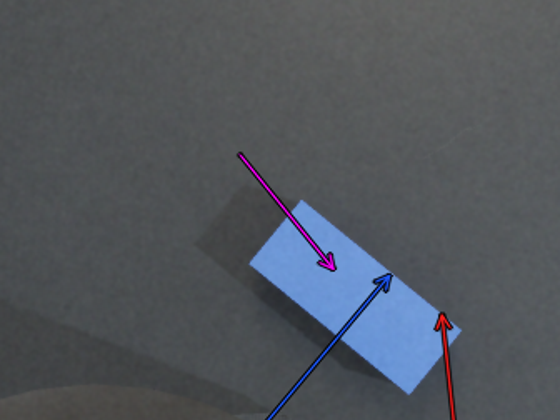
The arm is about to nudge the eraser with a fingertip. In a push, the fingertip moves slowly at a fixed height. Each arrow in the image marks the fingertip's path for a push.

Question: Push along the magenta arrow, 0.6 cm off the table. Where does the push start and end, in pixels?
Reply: From (240, 154) to (333, 268)

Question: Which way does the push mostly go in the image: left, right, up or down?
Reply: down

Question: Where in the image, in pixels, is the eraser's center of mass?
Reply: (356, 296)

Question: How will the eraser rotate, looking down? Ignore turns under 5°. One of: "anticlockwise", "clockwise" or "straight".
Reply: straight
